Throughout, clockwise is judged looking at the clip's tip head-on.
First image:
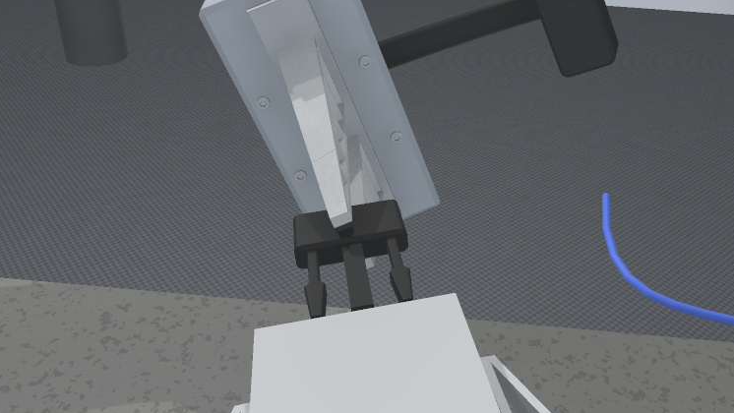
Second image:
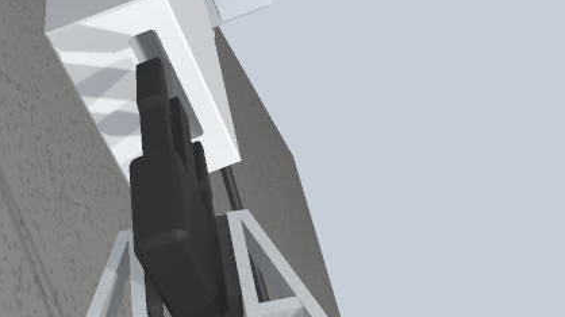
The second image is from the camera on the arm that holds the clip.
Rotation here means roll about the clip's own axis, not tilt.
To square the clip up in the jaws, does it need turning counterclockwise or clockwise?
counterclockwise
